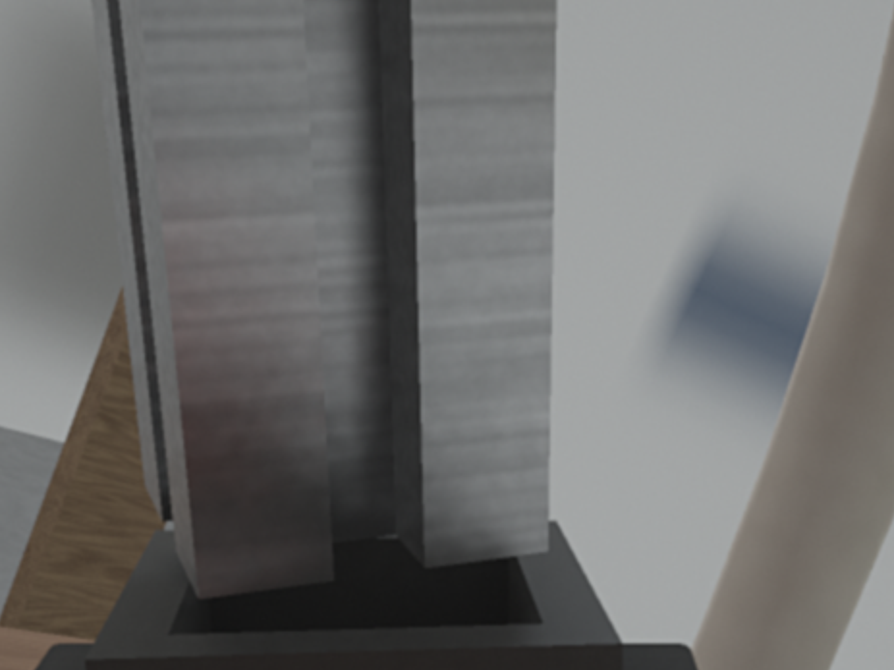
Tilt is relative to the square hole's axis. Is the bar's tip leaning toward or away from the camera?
It's leaning away from the camera.
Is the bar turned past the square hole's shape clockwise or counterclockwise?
counterclockwise
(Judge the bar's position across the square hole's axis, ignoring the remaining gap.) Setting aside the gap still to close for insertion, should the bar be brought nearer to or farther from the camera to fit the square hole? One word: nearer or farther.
nearer
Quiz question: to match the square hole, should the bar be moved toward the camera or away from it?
Toward it
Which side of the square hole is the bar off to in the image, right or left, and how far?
Left, 2 mm
